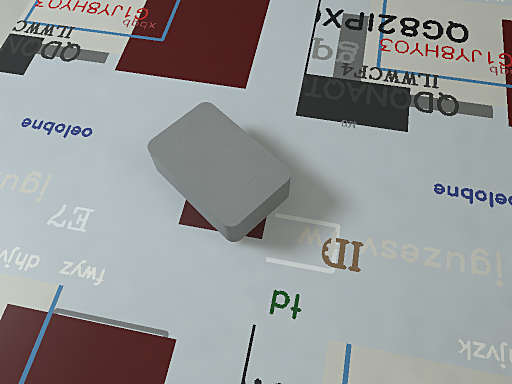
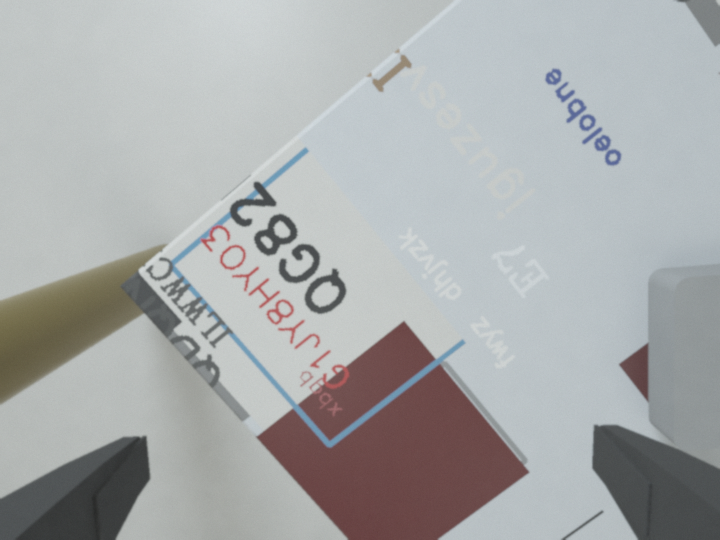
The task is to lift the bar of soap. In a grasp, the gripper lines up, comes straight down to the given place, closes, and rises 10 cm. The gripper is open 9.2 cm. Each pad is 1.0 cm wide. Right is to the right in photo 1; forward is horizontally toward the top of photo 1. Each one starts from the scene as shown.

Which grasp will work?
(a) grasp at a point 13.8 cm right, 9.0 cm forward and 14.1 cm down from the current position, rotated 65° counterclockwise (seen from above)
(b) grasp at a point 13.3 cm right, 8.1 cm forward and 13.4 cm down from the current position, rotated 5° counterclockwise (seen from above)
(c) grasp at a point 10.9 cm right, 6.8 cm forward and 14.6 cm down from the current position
(b)
